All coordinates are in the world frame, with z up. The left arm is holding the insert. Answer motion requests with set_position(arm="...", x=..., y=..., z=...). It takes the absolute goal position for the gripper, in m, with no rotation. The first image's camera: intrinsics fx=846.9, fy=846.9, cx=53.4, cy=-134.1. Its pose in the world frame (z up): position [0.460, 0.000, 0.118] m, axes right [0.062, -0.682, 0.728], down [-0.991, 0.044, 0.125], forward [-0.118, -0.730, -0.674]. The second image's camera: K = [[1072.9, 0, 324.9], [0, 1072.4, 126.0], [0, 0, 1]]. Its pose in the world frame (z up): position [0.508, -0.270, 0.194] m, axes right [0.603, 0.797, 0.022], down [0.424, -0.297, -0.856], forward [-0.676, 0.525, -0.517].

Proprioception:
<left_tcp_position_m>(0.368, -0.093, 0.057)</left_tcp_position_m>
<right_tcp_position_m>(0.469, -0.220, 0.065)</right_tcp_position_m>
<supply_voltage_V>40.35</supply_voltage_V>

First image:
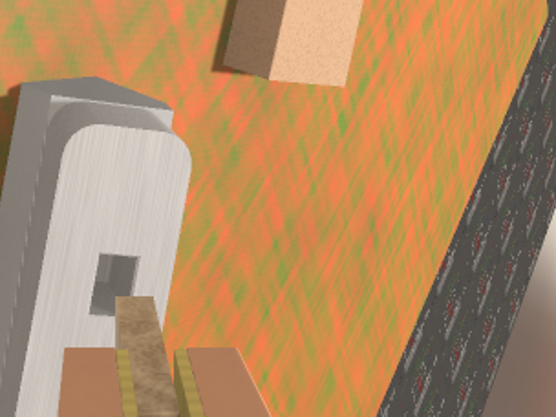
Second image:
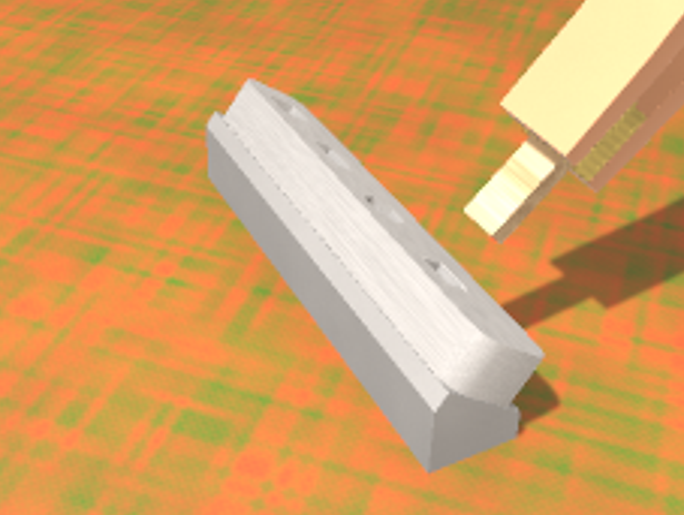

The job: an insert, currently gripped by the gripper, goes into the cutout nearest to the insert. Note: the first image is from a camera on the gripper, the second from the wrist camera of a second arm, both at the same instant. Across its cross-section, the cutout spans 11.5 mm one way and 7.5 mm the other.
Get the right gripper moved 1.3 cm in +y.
set_position(arm="right", x=0.469, y=-0.207, z=0.065)
